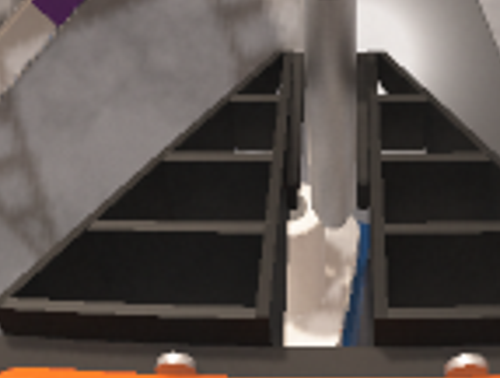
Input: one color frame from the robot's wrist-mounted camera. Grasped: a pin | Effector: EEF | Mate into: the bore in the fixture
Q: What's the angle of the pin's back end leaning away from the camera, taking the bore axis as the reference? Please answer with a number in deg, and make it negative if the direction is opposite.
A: -5
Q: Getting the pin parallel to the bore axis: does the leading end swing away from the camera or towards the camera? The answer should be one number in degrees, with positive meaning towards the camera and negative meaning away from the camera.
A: 5
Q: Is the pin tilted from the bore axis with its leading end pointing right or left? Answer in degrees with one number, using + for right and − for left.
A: 1
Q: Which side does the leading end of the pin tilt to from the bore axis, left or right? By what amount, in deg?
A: Right, 1°
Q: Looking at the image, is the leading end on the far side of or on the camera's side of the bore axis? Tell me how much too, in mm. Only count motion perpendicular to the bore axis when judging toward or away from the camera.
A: Camera's side, 12.0 mm
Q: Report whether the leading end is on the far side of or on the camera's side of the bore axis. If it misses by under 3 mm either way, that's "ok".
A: Camera's side
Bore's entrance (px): [285, 206]
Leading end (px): [333, 219]
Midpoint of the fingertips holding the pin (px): [330, 65]
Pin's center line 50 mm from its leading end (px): [329, 23]
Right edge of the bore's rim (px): [308, 206]
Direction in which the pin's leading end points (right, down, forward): [0.00, 0.74, 0.67]
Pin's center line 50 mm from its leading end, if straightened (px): [333, 8]
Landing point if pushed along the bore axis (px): [333, 246]
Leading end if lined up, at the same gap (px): [284, 179]
